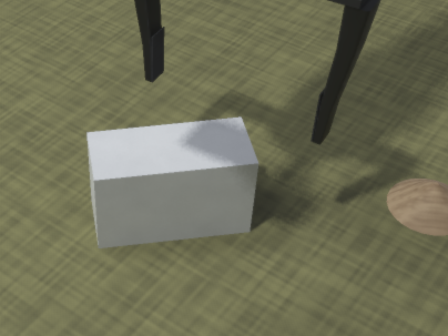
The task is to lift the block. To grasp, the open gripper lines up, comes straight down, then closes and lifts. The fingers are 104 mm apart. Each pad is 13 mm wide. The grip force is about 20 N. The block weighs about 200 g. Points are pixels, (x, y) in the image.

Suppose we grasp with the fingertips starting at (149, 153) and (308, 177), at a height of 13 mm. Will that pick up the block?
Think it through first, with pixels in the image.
Way in: clear.
The fingers overlap it by 44 mm from their tips.
They meet a corner or a slope.
That's too steep for friction to hold.
Answer: No.
